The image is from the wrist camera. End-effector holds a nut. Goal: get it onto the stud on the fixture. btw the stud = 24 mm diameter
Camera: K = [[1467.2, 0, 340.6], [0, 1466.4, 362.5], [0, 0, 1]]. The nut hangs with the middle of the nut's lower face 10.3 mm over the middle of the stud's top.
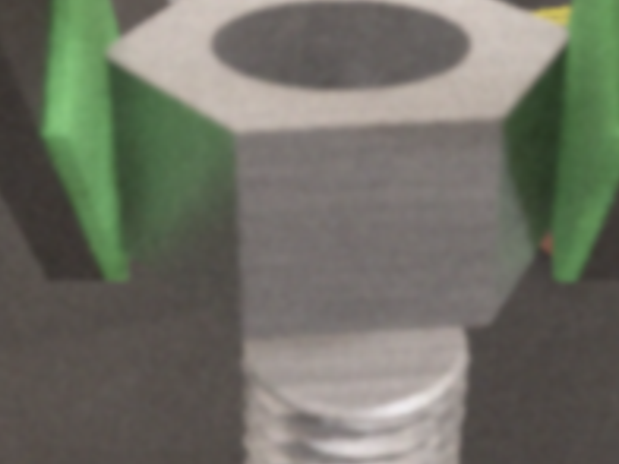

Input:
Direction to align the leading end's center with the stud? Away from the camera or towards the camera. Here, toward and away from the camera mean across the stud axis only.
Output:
Towards
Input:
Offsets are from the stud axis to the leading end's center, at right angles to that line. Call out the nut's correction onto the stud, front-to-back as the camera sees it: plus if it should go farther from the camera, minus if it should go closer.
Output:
-3.5 mm
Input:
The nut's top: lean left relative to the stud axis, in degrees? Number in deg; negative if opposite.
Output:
1
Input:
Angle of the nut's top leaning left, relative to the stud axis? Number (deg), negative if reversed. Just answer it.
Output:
1
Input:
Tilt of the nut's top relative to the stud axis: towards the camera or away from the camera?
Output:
Away
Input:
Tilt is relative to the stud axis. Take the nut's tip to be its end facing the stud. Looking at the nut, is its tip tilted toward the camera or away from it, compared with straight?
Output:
toward
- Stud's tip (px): (355, 336)
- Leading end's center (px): (340, 235)
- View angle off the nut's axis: 62°
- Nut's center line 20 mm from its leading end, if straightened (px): (345, 60)
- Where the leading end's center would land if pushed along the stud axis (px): (339, 314)
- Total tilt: 9°
